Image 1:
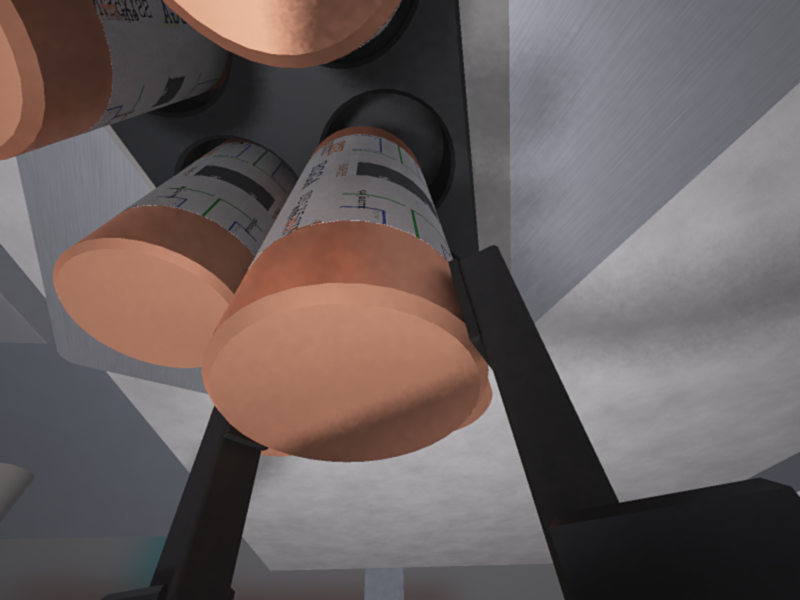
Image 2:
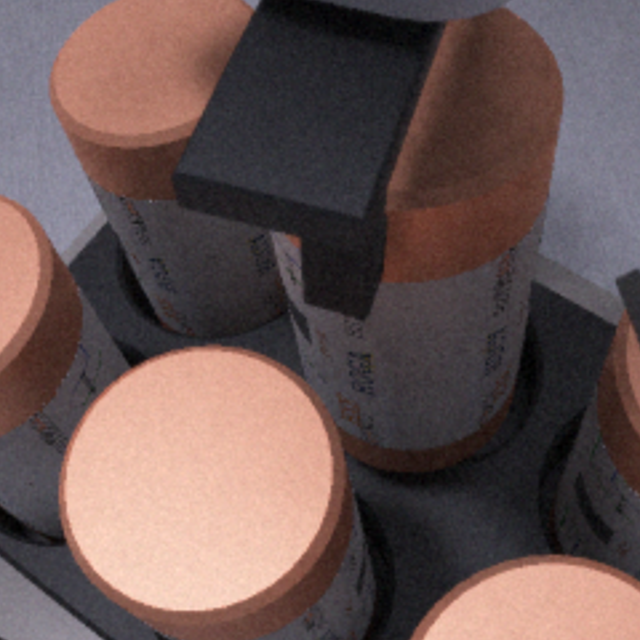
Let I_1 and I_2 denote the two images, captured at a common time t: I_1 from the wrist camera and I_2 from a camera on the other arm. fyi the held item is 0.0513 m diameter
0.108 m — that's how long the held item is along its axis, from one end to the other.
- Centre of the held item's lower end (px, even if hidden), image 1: (365, 189)
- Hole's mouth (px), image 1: (386, 170)
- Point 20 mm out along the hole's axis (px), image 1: (386, 186)
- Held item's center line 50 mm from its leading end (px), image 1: (361, 245)
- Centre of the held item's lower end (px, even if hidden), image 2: (412, 380)
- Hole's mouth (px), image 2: (426, 362)
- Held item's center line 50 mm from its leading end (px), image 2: (408, 272)
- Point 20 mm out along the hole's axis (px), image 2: (425, 326)
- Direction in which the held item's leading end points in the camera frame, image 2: [0.02, 0.40, 0.91]
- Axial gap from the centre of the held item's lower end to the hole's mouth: 10.2 mm
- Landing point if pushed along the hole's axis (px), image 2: (412, 397)
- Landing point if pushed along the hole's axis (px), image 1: (366, 181)
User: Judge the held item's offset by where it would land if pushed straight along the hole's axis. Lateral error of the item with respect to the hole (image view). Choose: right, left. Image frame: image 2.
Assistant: Left
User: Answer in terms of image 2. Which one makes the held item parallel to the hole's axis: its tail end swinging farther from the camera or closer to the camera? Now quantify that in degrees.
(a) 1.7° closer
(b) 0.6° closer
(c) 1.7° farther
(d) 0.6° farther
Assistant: a
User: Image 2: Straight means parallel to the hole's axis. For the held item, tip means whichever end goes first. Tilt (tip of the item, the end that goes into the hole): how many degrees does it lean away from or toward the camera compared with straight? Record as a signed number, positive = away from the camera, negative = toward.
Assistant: -1.7°
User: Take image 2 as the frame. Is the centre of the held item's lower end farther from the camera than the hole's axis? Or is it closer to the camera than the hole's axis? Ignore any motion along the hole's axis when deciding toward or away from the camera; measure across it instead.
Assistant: Closer
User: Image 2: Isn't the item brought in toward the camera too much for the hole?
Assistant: Yes
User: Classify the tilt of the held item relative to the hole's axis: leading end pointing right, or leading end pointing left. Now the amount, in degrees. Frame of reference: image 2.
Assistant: Left, 0.3°
